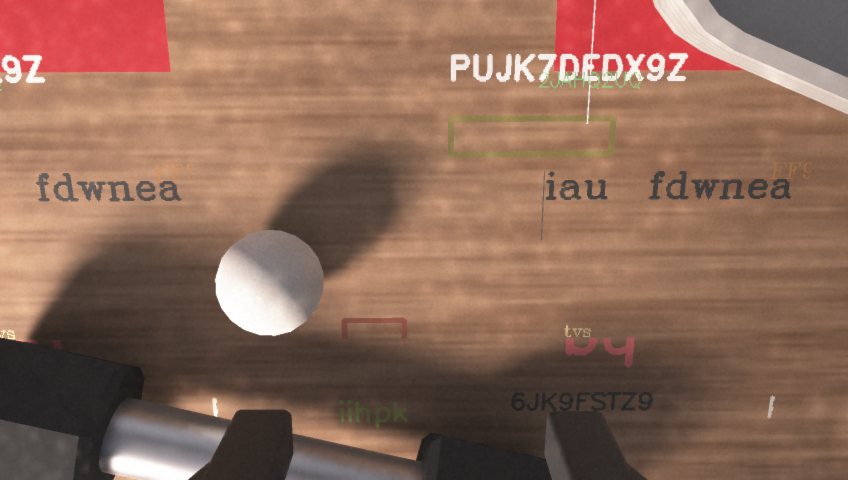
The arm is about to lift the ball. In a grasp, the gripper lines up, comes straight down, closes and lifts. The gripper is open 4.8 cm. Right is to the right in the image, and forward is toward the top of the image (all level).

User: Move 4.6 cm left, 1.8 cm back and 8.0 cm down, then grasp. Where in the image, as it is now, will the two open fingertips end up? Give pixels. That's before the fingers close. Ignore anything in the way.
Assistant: (197, 343) and (350, 344)

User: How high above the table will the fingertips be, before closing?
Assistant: 2.2 cm

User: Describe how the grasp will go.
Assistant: A finger catches its edge, and pushes it aside.

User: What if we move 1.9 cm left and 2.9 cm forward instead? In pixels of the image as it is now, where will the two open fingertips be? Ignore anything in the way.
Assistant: (177, 290) and (446, 291)
